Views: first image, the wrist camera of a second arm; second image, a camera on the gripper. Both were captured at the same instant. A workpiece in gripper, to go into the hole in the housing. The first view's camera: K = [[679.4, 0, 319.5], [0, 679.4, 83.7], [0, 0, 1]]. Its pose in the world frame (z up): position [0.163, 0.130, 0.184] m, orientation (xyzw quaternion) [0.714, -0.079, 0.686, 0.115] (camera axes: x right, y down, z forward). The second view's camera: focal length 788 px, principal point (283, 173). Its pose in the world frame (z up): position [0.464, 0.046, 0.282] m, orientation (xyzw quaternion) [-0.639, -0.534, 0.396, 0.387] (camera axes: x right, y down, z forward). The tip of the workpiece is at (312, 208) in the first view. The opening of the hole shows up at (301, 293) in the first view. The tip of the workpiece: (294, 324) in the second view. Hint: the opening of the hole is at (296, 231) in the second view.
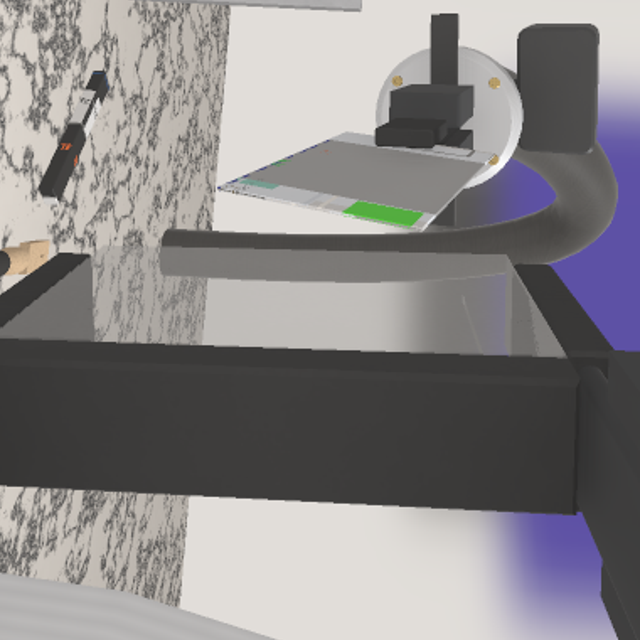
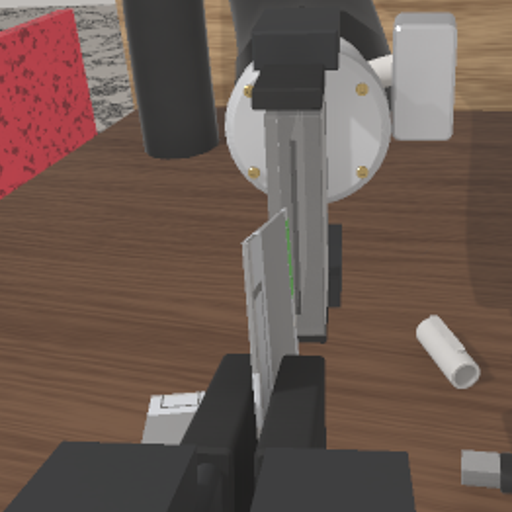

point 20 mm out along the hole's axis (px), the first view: (311, 254)
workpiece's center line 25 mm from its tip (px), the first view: (351, 183)
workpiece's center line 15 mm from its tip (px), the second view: (291, 338)
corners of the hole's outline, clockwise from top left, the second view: (290, 144), (295, 144), (301, 312), (296, 312)
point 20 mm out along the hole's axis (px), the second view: (290, 264)
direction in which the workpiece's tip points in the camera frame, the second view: [0.06, -0.01, 1.00]
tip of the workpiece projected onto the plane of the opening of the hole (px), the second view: (305, 238)
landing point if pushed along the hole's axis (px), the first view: (288, 278)
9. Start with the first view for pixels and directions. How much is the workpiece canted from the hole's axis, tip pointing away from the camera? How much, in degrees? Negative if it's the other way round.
+8
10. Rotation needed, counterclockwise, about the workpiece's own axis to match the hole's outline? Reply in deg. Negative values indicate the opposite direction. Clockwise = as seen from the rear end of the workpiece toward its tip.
-4
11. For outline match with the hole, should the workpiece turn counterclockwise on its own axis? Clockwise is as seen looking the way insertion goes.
no
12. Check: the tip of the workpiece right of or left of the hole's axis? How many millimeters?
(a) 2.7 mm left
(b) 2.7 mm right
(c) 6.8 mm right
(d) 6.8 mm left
a
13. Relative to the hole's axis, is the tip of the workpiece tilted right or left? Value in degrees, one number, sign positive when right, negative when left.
-19
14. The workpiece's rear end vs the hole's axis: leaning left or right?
right
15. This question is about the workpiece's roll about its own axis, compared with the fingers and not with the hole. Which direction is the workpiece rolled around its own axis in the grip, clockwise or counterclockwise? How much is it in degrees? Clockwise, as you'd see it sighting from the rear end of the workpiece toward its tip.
4° counterclockwise
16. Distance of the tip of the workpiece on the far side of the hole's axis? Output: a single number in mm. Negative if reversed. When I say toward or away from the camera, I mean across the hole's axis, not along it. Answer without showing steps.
-1.9
